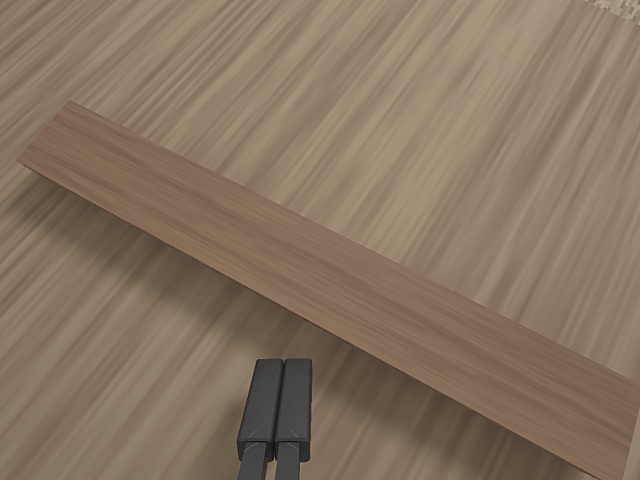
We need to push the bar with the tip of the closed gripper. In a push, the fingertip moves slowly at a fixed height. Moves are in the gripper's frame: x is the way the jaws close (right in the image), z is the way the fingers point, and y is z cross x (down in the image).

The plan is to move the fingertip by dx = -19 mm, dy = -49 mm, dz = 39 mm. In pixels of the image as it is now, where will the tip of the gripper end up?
(239, 197)

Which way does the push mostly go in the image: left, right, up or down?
up

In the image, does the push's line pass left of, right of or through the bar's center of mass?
Left of it

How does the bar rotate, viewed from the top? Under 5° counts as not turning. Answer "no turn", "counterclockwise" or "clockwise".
clockwise

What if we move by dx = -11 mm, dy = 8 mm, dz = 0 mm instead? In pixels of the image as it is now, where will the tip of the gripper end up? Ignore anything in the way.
(252, 386)
